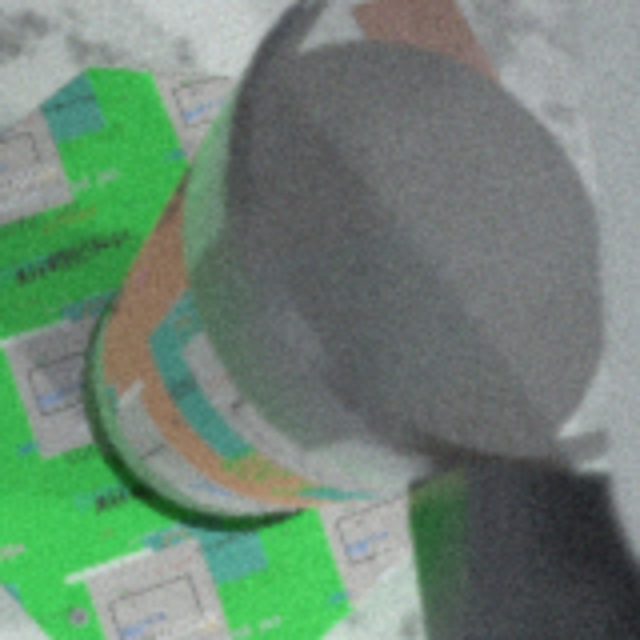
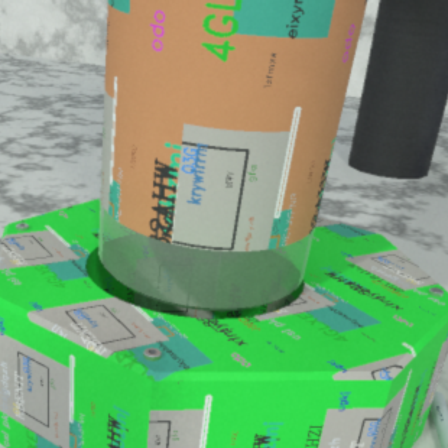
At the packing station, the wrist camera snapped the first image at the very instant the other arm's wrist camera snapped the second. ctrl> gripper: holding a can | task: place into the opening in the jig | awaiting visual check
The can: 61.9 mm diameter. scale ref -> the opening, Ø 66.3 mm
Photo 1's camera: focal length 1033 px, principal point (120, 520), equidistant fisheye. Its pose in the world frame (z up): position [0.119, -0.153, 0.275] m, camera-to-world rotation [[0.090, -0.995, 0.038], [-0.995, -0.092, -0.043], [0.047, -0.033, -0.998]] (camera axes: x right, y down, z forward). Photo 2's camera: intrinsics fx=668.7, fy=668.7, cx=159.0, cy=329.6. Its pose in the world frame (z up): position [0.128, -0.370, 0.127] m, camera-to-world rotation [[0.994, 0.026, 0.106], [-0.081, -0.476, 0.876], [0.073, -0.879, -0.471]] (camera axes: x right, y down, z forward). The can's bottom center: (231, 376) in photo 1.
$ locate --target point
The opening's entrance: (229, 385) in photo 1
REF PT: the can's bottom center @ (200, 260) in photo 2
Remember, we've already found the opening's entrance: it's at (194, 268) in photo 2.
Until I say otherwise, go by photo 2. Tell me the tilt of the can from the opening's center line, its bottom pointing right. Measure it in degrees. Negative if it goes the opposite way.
-1

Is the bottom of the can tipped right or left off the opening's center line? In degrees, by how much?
Left, 1°

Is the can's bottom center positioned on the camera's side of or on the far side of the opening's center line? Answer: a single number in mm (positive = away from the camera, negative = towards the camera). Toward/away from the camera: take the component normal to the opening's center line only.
0.4

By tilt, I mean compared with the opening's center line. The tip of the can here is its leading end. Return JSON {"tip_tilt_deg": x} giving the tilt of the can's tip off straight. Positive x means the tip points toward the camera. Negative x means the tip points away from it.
{"tip_tilt_deg": -5}
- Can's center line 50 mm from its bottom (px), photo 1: (300, 329)
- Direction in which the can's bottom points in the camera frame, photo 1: [-0.14, 0.03, 0.99]
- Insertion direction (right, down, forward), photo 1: [-0.05, 0.03, 1.00]
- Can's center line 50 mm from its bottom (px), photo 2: (223, 90)
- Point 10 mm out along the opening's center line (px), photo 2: (198, 237)
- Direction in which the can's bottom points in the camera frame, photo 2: [-0.08, 0.83, 0.55]
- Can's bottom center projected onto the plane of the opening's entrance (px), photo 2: (199, 268)
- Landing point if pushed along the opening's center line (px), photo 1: (229, 378)

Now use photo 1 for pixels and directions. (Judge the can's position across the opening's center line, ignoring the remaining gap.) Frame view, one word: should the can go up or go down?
down

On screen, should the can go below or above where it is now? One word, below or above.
below
